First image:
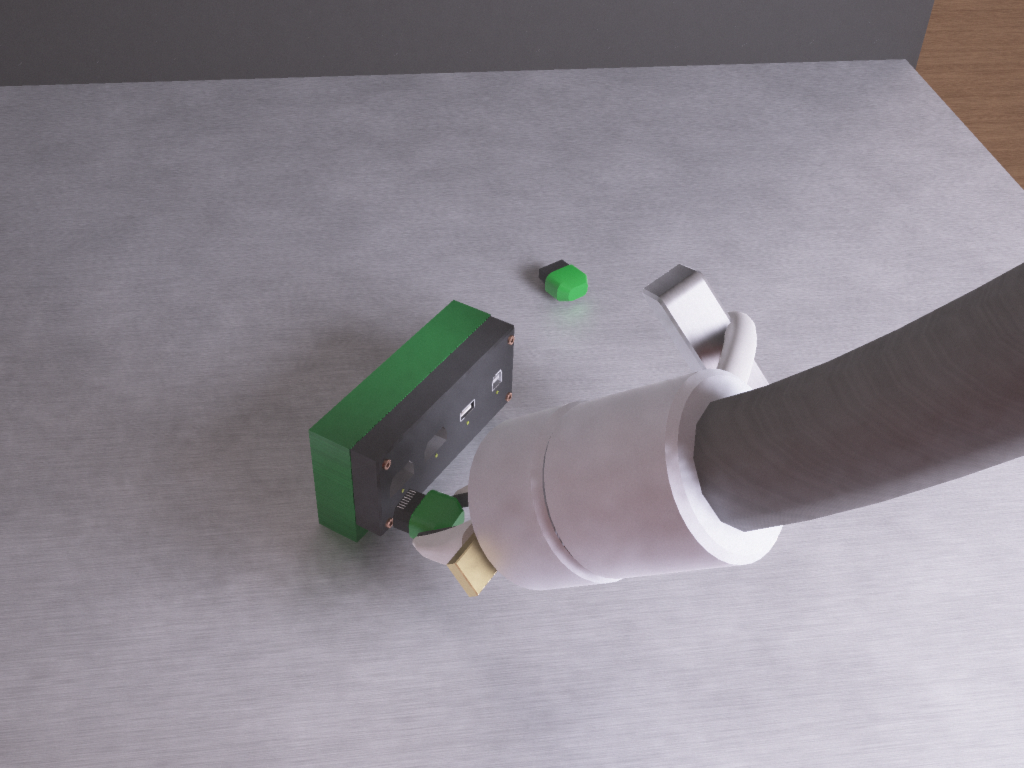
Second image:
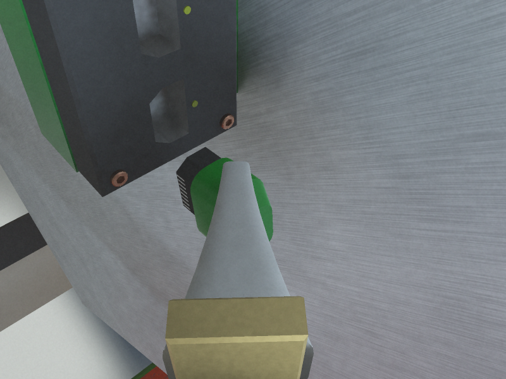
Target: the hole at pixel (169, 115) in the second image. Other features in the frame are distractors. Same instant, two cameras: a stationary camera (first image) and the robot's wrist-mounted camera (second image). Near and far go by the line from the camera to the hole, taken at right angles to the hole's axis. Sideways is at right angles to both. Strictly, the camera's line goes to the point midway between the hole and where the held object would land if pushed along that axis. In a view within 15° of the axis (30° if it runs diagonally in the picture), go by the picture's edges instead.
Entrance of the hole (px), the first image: [401, 477]
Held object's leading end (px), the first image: [402, 505]
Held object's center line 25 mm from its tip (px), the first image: [450, 524]
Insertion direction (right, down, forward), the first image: [-0.86, -0.36, 0.38]
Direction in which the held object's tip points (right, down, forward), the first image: [-0.90, -0.30, 0.31]
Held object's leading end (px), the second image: [194, 179]
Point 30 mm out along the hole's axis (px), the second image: [238, 172]
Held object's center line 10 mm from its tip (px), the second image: [215, 196]
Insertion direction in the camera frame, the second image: [-0.66, -0.55, 0.50]
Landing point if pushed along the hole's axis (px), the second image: [170, 158]
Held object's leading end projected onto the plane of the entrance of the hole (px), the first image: [382, 495]

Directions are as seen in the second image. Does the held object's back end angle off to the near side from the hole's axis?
Yes

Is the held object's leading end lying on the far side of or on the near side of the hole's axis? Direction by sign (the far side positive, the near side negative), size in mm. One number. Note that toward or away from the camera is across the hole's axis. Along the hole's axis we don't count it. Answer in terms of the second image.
13

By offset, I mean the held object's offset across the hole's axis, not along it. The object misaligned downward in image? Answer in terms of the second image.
Yes

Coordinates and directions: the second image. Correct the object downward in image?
No

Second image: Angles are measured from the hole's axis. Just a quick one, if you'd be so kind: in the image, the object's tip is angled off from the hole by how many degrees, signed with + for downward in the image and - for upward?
+3°

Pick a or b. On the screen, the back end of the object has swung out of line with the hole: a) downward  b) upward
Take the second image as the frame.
b
